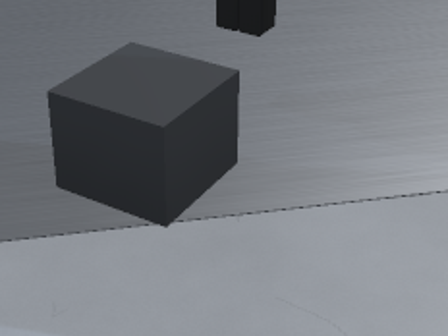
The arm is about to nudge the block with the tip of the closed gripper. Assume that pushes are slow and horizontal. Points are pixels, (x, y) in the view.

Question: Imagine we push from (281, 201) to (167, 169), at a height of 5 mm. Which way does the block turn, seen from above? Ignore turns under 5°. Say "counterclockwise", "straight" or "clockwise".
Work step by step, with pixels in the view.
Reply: In the view, it goes mostly left.
The center of mass is at (147, 129). Projected to the push's height, it's at (148, 163).
The push's line passes through the center of mass.
Pushing left, through the center of mass, slides it with almost no turn.
Answer: straight
